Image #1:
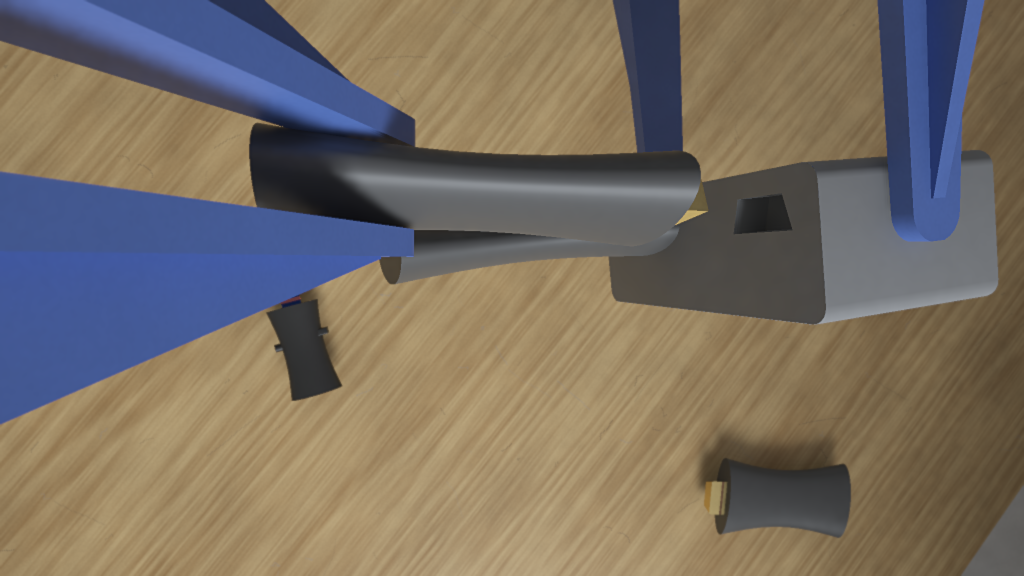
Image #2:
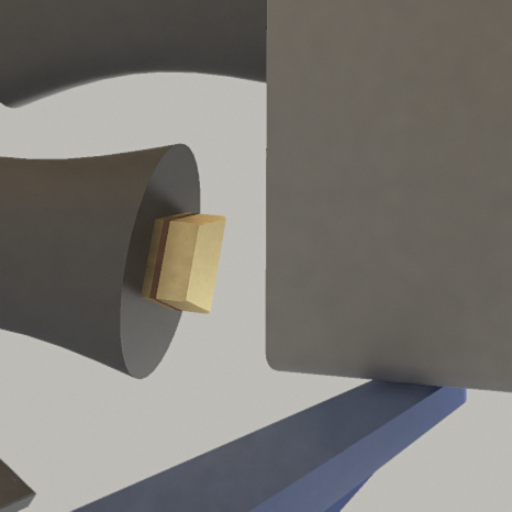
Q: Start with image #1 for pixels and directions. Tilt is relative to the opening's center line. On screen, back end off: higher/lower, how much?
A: Higher, 7°

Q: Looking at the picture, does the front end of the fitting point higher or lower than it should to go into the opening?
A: lower

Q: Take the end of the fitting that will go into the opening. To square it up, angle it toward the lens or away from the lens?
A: Away from the lens

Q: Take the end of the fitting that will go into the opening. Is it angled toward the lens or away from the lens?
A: Toward the lens

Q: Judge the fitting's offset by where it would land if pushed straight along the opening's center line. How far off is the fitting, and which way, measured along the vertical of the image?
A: 4 mm toward the top

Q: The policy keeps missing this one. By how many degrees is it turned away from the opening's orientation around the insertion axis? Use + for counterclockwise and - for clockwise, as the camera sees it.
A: 9°
